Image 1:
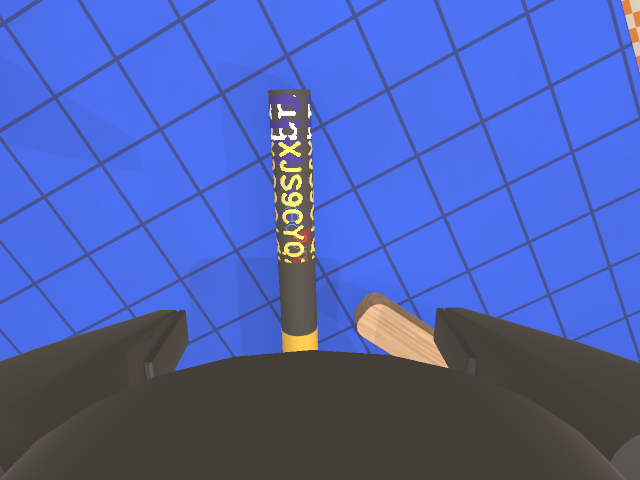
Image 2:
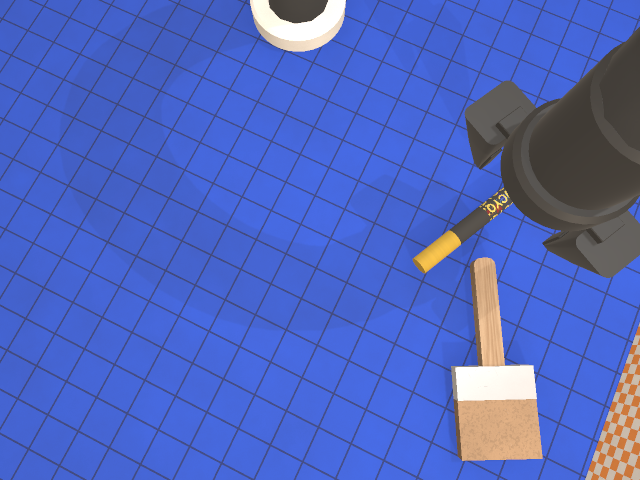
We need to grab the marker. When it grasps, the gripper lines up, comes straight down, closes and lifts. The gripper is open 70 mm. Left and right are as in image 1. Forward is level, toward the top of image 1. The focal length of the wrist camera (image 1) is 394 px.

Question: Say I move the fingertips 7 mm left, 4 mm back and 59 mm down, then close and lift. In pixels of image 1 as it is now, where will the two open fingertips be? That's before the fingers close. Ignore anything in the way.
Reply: (212, 265) and (375, 263)

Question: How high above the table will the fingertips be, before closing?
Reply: 8 mm

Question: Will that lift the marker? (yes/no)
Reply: yes

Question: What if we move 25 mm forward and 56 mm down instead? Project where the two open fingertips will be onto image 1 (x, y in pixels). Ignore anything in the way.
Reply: (223, 201) and (398, 200)
